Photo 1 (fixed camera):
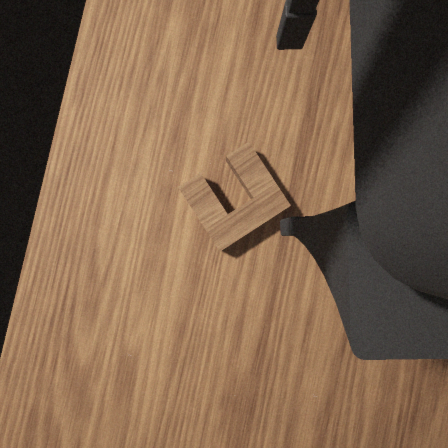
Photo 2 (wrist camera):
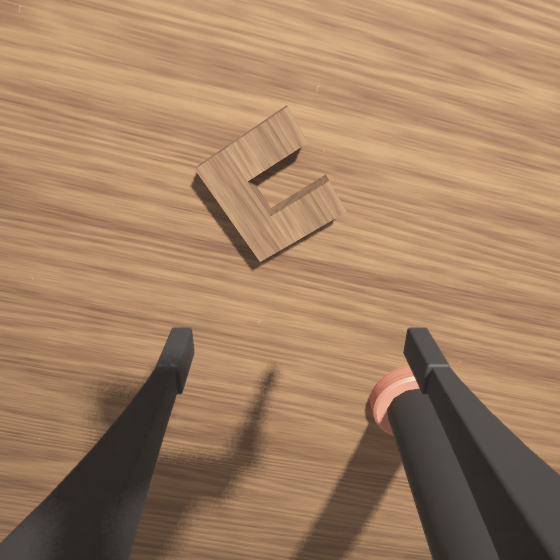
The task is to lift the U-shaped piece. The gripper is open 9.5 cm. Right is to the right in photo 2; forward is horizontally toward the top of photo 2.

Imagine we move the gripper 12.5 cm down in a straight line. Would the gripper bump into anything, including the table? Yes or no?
No
